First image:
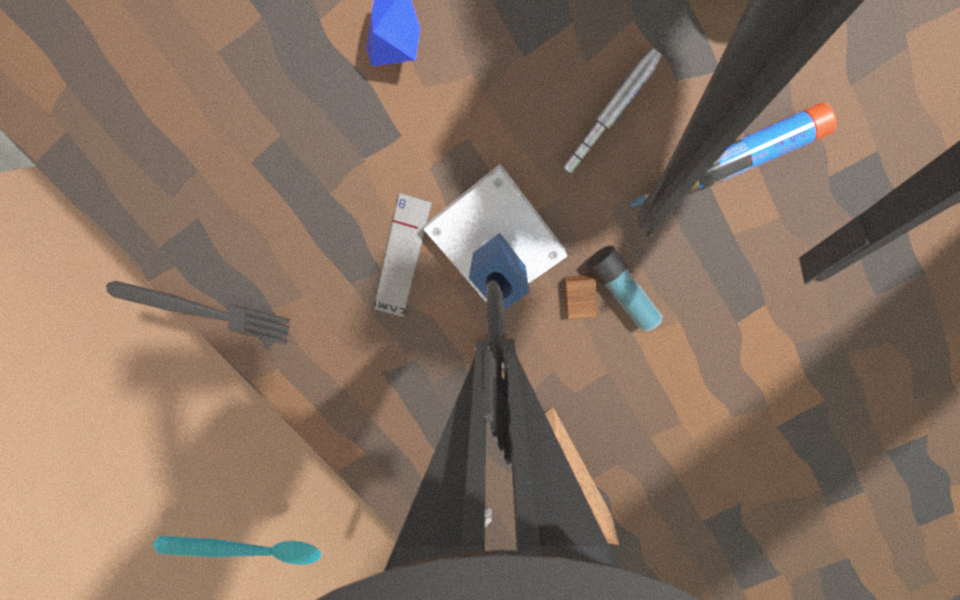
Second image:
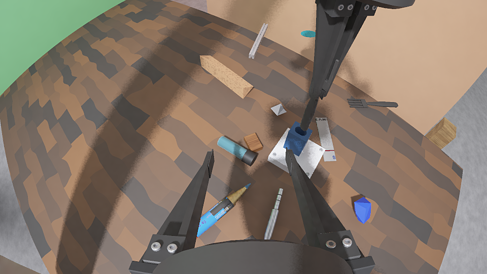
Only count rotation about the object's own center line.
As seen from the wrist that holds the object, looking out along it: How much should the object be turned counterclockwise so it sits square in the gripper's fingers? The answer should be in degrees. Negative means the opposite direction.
-20
